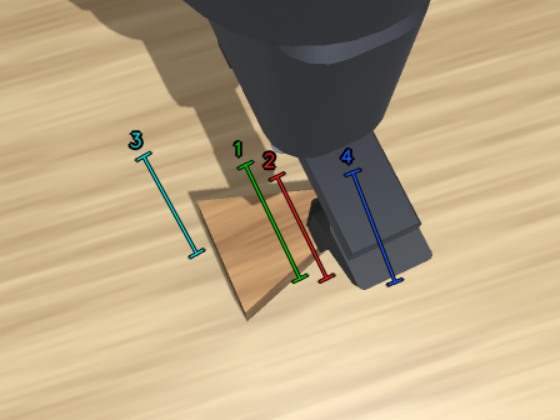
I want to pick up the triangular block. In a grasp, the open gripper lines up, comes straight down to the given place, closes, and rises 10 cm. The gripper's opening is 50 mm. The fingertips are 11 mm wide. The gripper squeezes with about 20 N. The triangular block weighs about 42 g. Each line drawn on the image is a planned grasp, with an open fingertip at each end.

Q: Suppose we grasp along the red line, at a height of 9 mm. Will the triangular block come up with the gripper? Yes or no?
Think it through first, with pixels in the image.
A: Open fingertips: (277, 176) and (326, 278)
Way in: clear.
The fingers overlap it by 28 mm from their tips.
Width at the pads: 27 mm
Once gripped, the pads press on it about 20° from head-on.
Weight: about 42 g
Center of mass: (277, 239), 13 mm horizontally from the middle of where it's gripped
The pads can hold that.
Answer: Yes
